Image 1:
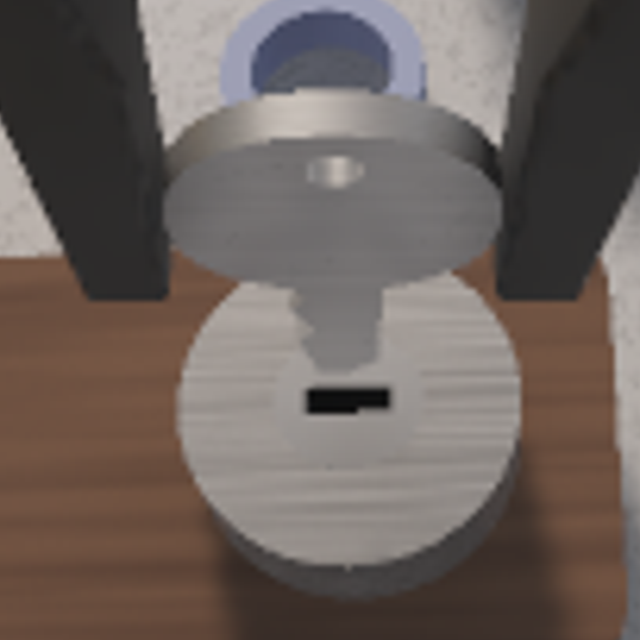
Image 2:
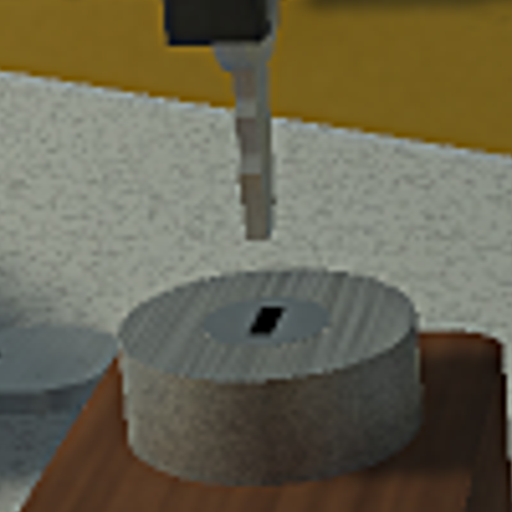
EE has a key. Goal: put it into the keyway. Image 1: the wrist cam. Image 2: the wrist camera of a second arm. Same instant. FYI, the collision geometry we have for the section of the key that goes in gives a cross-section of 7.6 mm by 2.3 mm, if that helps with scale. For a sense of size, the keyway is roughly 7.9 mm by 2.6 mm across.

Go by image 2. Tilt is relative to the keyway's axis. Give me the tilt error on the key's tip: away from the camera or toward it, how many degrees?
Toward the camera, 5°
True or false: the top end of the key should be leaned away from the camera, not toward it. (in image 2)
False
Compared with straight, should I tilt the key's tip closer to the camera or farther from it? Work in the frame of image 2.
Farther from the camera.
